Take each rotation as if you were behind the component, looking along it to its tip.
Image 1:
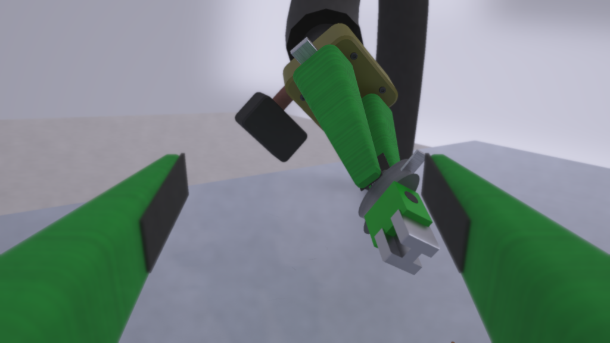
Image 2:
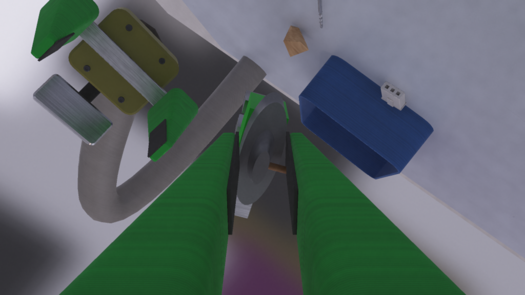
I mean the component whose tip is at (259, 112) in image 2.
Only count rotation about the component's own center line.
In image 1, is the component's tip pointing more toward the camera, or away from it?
Toward
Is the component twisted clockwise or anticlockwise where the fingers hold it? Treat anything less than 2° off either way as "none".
Clockwise
